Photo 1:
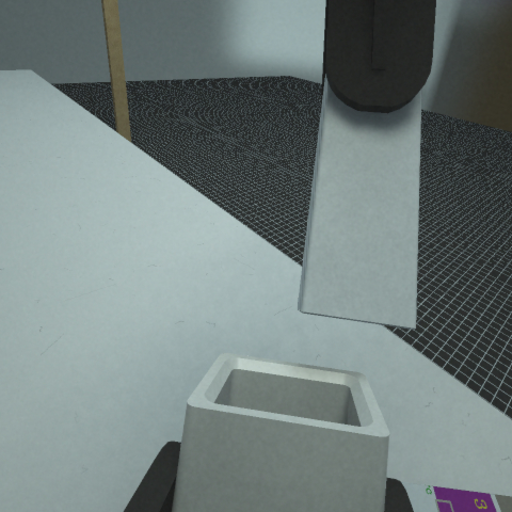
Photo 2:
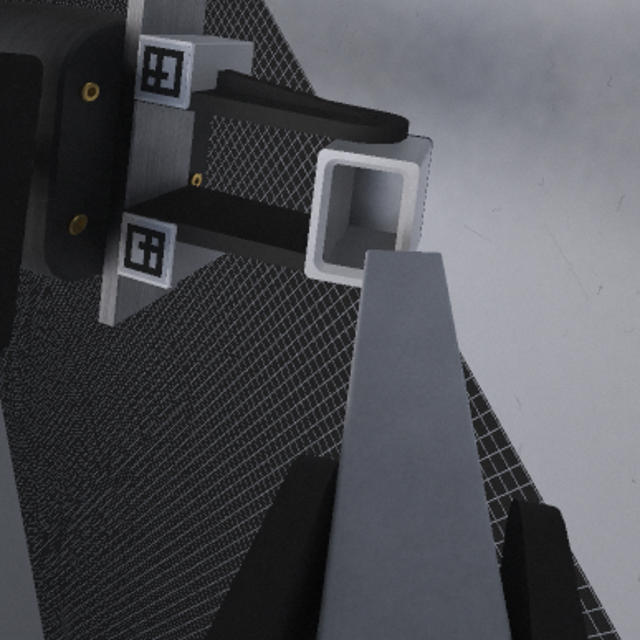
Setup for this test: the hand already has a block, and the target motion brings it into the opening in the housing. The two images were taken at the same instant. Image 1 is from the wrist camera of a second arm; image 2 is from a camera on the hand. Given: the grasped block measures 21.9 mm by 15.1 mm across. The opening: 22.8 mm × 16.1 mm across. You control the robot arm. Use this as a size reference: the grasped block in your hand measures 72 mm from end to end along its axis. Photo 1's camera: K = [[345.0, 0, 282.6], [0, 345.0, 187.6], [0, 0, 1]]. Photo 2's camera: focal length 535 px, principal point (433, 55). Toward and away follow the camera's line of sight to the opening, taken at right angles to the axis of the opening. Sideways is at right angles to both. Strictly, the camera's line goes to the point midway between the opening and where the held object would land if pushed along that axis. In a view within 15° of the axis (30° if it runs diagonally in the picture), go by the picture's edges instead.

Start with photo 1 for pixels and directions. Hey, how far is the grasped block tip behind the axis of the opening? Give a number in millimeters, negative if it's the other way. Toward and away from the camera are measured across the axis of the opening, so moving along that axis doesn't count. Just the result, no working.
12.8

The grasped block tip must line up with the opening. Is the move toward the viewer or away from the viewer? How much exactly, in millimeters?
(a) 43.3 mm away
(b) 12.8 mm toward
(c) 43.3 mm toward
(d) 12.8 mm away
b

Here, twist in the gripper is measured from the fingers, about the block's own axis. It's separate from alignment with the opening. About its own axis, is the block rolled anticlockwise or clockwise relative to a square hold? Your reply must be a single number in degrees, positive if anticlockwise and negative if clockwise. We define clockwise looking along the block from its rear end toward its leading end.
3

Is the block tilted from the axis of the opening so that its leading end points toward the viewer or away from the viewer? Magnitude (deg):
10 deg toward

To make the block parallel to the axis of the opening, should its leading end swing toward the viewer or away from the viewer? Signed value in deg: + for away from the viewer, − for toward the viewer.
10
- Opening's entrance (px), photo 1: (289, 386)
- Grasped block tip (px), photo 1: (350, 318)
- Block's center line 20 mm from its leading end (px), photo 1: (357, 224)
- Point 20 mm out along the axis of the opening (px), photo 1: (301, 268)
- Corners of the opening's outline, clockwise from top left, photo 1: (233, 360), (350, 377), (364, 421), (212, 397)
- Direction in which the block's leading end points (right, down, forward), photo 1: [-0.14, 0.95, -0.29]
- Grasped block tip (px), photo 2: (400, 303)
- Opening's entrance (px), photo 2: (361, 221)
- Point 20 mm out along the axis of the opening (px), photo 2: (335, 260)
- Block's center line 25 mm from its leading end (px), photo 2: (401, 392)
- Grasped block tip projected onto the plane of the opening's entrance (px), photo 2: (408, 279)
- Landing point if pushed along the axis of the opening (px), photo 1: (346, 369)
